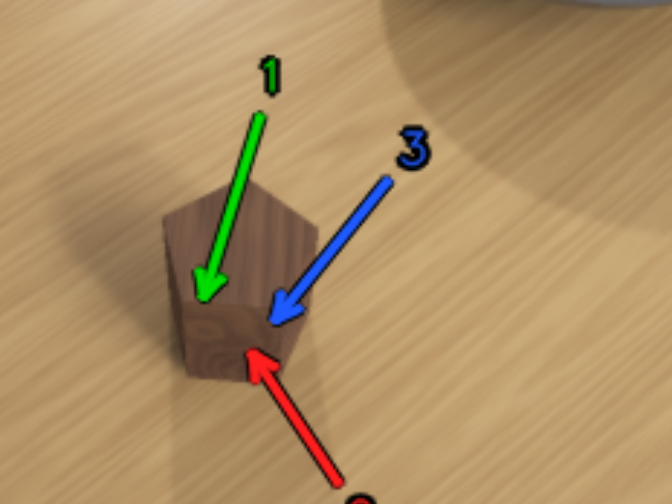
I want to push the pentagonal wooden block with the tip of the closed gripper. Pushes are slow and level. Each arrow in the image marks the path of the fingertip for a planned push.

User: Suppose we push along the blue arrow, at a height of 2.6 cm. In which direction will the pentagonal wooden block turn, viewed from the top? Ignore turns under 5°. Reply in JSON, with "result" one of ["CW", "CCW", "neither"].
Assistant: {"result": "CW"}
